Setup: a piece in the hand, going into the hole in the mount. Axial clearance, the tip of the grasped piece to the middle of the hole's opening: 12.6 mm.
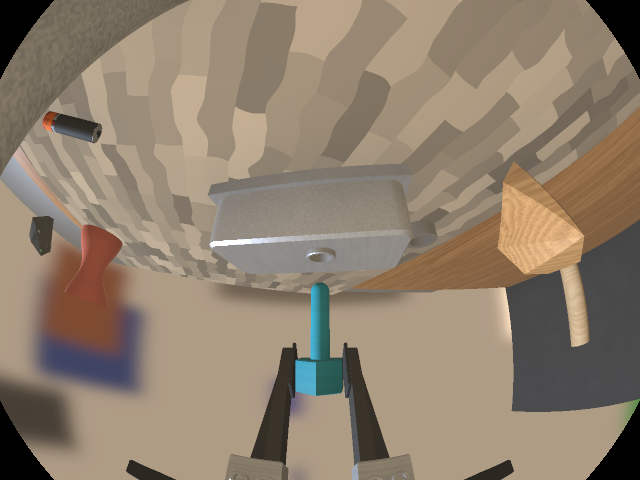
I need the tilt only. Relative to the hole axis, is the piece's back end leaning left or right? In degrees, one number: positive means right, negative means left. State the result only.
0.0

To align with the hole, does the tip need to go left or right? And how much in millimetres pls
right, 0.3 mm

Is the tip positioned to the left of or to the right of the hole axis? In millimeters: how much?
left, 0.3 mm
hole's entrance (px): (320, 258)
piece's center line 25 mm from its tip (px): (320, 333)
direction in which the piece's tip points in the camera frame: [0.00, -0.91, 0.42]
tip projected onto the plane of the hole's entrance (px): (320, 258)
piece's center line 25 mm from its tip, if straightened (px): (320, 333)
